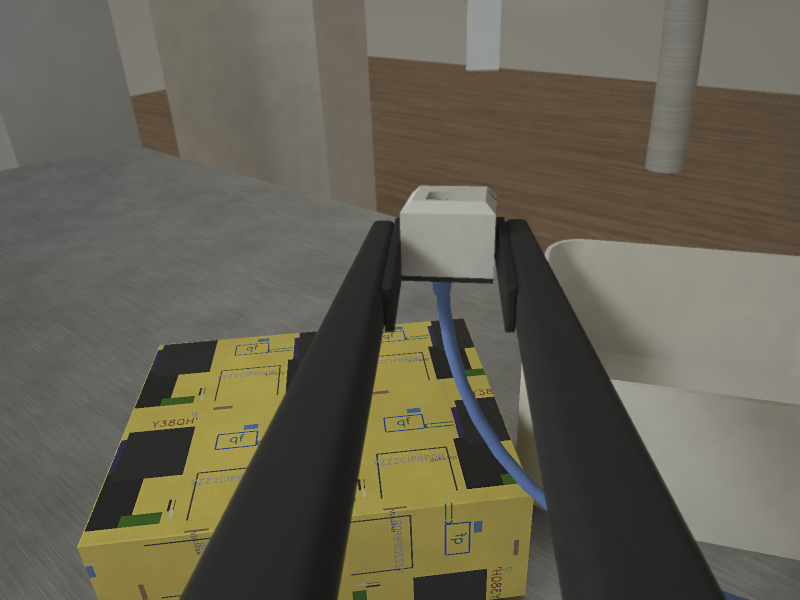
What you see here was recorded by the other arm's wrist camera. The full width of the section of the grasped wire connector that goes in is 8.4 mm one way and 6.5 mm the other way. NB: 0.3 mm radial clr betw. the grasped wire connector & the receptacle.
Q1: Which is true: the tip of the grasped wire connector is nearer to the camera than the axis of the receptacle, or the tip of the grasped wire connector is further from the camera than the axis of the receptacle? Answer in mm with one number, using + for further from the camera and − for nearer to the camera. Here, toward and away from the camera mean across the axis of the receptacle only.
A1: -11
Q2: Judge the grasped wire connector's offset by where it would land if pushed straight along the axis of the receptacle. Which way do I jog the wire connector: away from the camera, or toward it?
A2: away
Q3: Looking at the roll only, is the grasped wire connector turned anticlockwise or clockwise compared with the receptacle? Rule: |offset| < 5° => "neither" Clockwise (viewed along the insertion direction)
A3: neither
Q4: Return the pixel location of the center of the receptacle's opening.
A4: (442, 195)
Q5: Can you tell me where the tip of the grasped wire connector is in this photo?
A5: (482, 70)
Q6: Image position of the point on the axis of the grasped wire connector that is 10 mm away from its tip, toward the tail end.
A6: (483, 17)
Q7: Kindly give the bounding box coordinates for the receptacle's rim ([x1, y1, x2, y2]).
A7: [425, 191, 458, 200]
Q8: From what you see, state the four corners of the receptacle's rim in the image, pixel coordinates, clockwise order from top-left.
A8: (429, 191), (458, 191), (456, 200), (425, 199)
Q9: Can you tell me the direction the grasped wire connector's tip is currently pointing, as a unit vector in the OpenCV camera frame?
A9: [0.02, 0.93, 0.37]
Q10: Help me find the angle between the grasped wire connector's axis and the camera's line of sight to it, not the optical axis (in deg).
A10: 88°
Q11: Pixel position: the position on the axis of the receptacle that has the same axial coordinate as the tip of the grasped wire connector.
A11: (443, 69)
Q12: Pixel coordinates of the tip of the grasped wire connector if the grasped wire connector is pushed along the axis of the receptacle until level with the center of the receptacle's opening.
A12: (478, 206)
